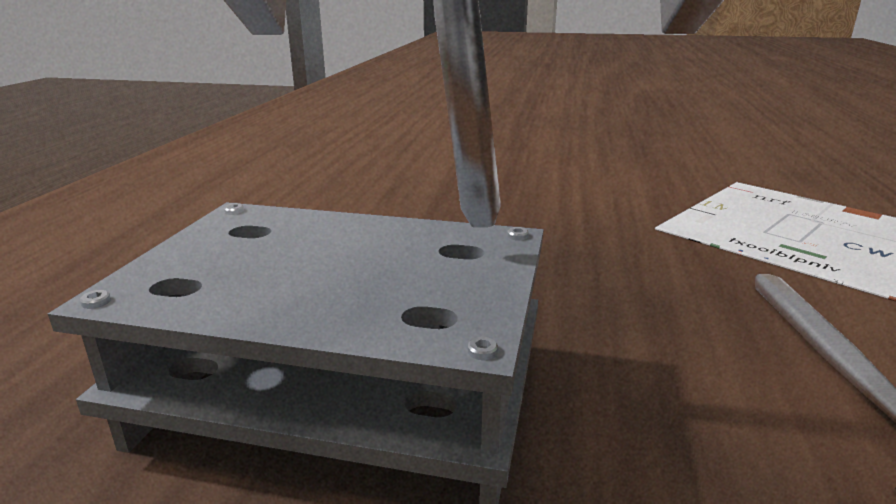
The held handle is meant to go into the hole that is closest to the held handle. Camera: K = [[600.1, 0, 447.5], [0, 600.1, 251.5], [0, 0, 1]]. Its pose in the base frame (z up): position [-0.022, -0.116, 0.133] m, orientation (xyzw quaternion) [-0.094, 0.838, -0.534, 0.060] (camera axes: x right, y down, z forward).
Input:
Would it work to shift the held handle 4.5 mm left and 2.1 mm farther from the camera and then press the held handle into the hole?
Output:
No. Tilt the held handle's top 8° right, pivoting on its lower end. Roll it 3° counterclockwise, as seen from its top. Then make that move, and push it straight in.

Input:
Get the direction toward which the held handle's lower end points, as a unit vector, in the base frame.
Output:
[-0.14, 0.00, -0.99]

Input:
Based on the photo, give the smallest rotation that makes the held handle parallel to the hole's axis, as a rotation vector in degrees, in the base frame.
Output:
[0, -8, 0]

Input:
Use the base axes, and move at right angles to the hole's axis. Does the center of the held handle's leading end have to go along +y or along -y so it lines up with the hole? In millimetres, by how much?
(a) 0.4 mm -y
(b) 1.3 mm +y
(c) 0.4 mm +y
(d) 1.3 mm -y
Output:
d
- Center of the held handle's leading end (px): (482, 224)
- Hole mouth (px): (461, 251)
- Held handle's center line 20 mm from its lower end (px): (471, 130)
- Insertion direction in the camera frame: [0.00, 0.91, 0.42]
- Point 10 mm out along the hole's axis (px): (461, 209)
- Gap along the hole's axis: 7.4 mm
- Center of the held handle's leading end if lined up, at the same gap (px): (461, 220)
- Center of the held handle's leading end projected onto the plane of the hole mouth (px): (482, 256)
